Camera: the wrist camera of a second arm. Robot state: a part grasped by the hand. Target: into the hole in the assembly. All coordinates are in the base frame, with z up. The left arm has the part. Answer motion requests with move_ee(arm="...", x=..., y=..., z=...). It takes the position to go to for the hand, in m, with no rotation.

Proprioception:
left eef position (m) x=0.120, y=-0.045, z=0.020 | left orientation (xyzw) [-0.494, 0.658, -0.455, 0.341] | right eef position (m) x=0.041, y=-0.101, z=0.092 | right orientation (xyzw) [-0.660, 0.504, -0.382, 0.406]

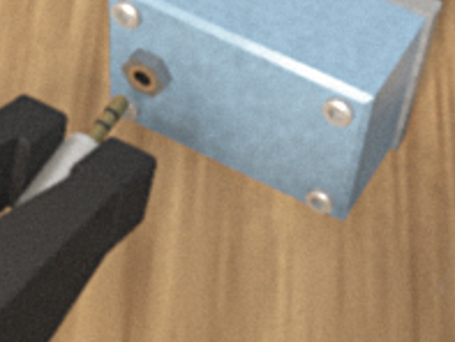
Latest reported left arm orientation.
[-0.494, 0.658, -0.455, 0.341]

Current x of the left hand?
0.120 m
